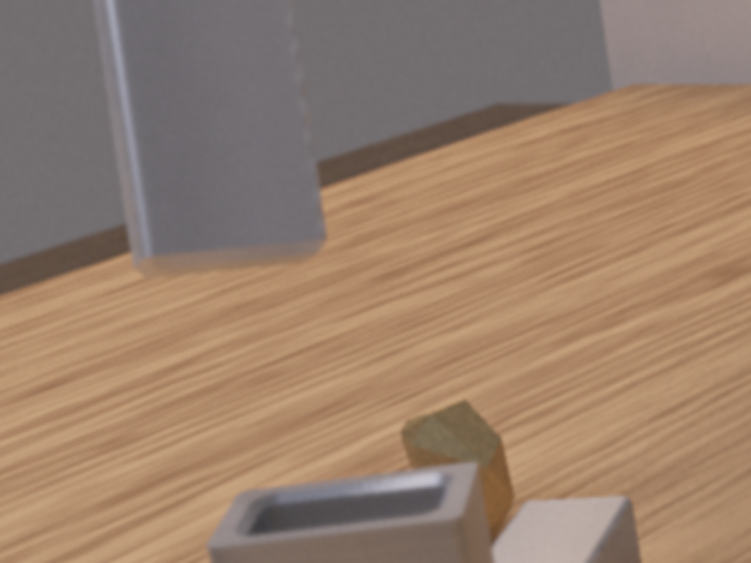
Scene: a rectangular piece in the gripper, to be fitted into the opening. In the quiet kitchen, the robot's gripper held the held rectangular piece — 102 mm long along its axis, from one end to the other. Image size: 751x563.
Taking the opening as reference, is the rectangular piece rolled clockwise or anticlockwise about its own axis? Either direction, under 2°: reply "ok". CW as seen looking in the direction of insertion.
Anticlockwise
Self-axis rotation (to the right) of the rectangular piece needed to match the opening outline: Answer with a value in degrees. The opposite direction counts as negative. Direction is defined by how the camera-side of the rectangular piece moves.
-25
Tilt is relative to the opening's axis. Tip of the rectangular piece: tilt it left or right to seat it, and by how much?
Right by 3°
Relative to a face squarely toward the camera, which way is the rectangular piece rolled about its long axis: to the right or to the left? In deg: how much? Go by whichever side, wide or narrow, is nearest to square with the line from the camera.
Right, 10°
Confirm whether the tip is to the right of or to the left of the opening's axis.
Left
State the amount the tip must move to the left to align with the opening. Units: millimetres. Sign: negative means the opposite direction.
-7
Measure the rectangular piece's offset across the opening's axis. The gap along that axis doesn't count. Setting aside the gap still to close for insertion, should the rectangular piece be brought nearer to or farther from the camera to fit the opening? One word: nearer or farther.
nearer
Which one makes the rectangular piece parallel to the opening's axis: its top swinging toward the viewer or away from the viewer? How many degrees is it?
Toward, 19°
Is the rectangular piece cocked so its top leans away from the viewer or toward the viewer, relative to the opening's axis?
Away
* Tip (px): (232, 266)
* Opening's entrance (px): (345, 504)
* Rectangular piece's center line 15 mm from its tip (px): (211, 126)
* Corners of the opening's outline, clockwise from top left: (261, 497), (446, 474), (434, 510), (240, 534)
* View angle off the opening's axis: 71°
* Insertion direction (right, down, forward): [0.13, 0.93, 0.35]
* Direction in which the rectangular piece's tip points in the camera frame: [0.14, 0.99, 0.02]
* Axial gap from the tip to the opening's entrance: 26 mm
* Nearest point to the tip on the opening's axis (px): (297, 268)
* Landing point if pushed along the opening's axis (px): (282, 497)
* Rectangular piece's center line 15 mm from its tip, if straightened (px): (202, 126)
